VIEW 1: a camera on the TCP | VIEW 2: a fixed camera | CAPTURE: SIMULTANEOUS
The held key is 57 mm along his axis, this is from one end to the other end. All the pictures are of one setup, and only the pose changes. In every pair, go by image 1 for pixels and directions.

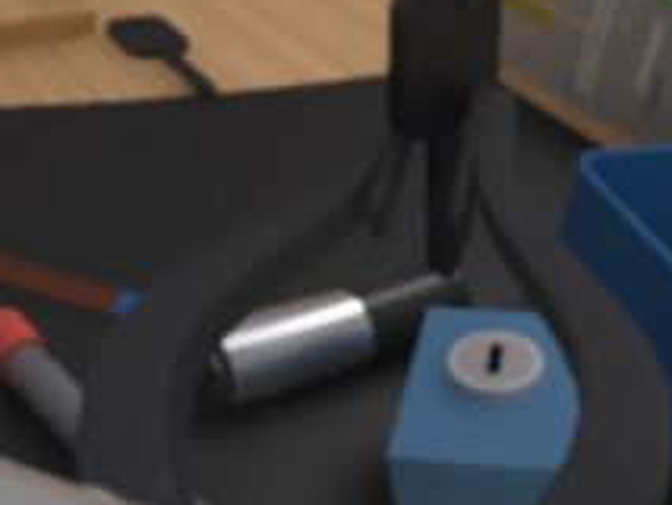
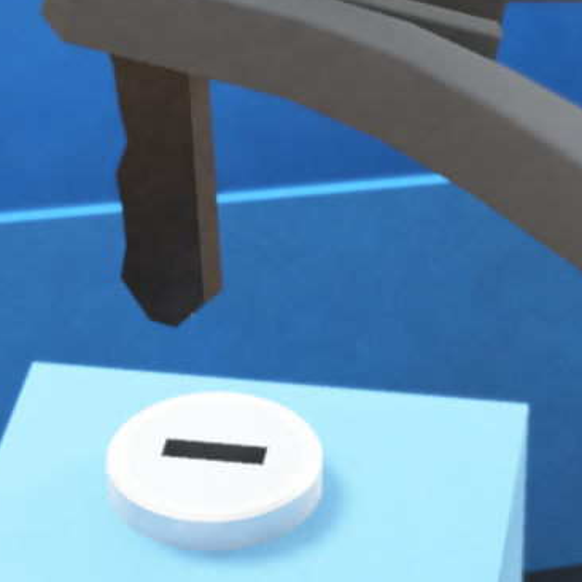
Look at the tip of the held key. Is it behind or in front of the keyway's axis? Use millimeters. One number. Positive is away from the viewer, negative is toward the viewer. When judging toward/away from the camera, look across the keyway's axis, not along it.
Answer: 2.8
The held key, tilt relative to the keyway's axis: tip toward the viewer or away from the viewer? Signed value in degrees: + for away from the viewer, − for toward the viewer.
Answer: -2
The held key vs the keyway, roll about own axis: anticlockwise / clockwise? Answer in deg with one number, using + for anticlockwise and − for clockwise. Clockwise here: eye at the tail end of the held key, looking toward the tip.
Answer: -25
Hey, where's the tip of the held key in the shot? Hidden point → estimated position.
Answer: [445, 275]
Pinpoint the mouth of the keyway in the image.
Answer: [494, 359]
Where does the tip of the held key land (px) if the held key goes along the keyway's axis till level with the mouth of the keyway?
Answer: [452, 351]

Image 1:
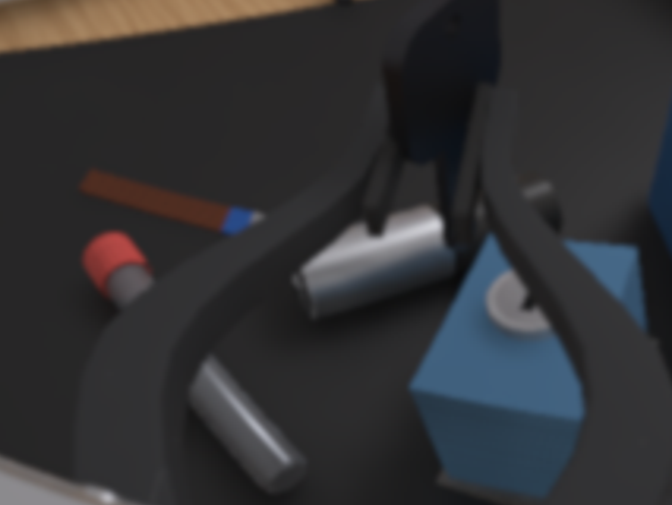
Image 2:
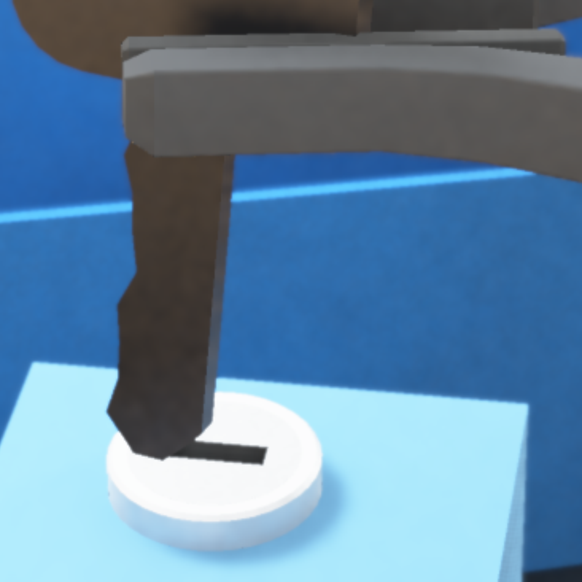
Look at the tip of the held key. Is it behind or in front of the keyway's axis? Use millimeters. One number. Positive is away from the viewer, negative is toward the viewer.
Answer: 8.2
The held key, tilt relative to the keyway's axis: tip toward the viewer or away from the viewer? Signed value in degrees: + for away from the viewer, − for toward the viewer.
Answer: 8
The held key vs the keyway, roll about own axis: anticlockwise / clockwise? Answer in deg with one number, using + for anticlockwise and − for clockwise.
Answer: -11
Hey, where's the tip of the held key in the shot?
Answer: [462, 244]
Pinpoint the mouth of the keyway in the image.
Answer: [532, 295]
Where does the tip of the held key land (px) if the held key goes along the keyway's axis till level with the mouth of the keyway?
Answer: [471, 277]

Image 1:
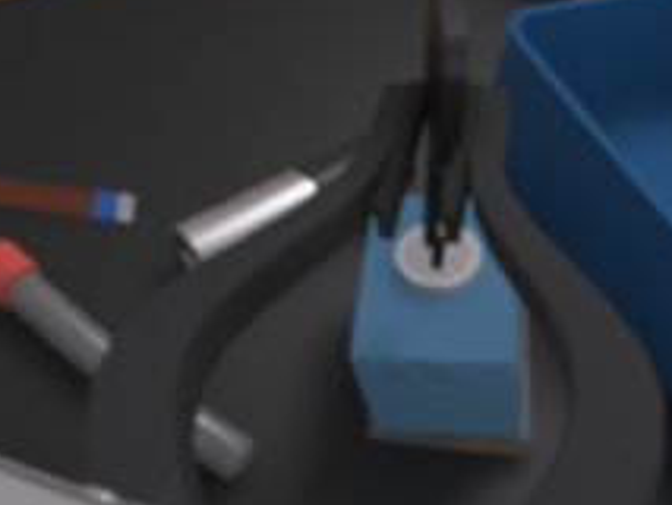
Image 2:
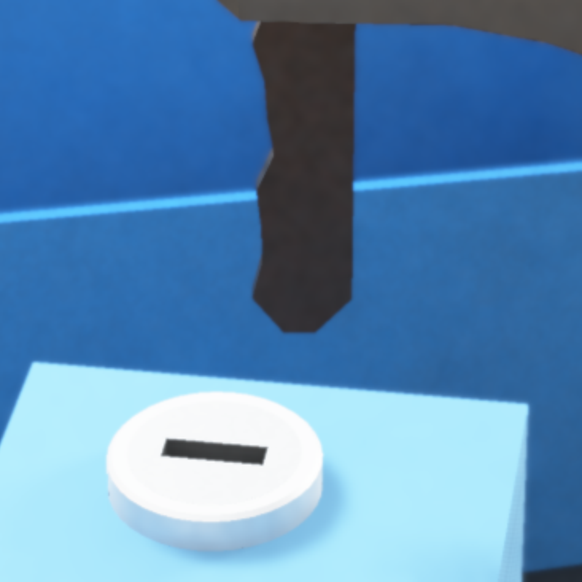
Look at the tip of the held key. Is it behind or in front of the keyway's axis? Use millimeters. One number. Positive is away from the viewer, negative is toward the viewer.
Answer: -7.0
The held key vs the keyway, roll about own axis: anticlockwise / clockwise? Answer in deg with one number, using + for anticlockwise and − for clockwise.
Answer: 9
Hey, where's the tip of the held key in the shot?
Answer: [429, 240]
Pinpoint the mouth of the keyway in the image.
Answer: [437, 252]
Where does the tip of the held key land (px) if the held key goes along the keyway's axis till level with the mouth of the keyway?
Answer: [436, 280]

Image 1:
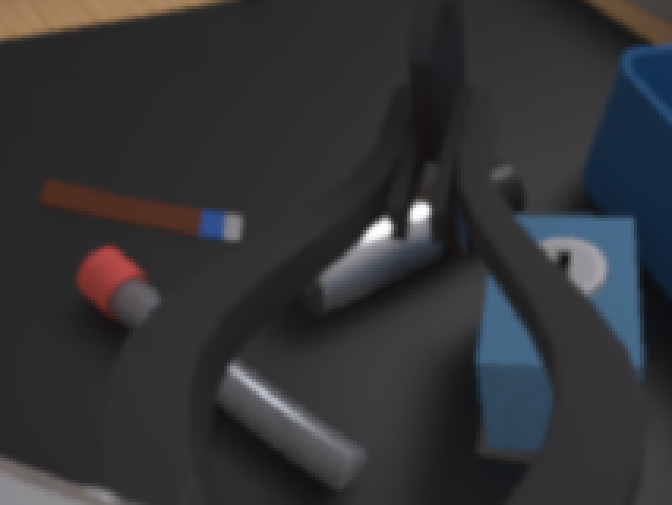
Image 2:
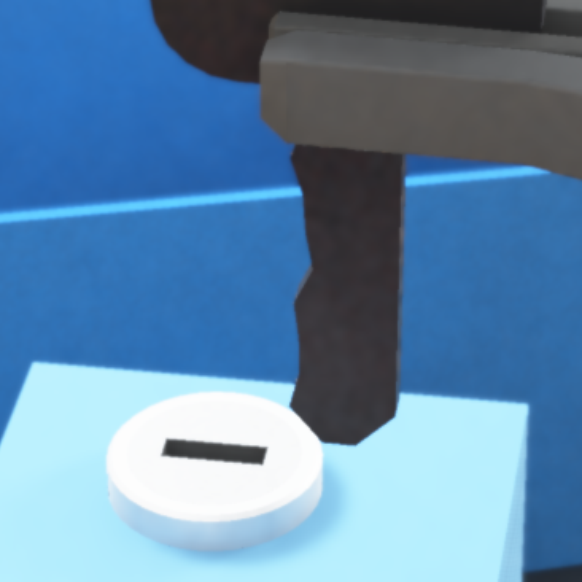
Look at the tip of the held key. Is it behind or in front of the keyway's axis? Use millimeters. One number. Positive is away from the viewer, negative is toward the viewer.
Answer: -11.2
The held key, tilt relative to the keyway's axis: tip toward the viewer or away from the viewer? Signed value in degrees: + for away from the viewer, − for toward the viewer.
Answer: 1
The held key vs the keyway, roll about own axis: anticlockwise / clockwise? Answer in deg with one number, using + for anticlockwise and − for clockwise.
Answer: 0
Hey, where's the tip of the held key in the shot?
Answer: [459, 252]
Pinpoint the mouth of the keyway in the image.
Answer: [563, 265]
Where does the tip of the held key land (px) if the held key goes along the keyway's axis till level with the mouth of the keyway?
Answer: [465, 308]

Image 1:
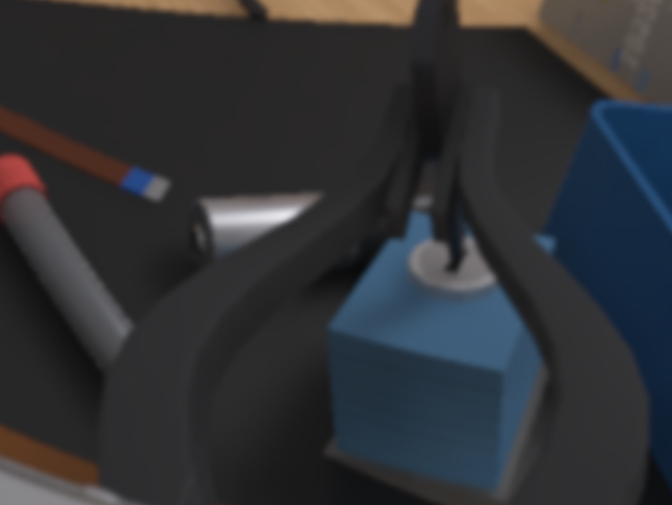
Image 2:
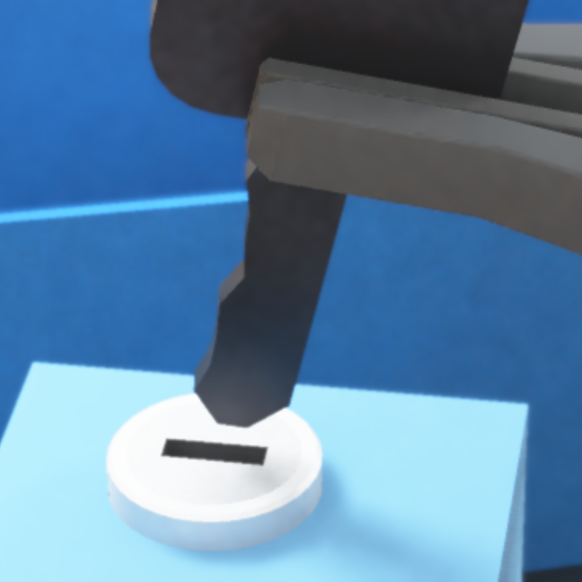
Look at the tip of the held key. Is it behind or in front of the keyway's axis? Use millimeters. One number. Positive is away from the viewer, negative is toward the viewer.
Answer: -1.5
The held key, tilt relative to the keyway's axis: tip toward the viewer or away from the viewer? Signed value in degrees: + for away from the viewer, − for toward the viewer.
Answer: 12
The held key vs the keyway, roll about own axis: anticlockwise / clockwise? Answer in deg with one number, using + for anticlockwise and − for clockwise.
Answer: 10
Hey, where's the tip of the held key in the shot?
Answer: [458, 252]
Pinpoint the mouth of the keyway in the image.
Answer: [456, 260]
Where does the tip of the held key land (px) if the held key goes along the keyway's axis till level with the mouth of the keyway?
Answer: [458, 265]
